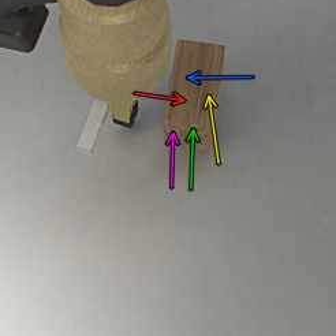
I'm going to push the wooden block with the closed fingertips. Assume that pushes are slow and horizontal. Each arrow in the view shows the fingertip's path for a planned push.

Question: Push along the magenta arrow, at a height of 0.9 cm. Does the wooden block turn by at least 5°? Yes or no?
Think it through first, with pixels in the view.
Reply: The push goes from [171, 187] to [173, 133].
In the view, it goes mostly up.
The center of mass is at [194, 95]. Projected to the push's height, it's at [194, 103].
The push's line passes left of the center of mass.
Pushing up, left of the center of mass, turns it clockwise.
Answer: Yes
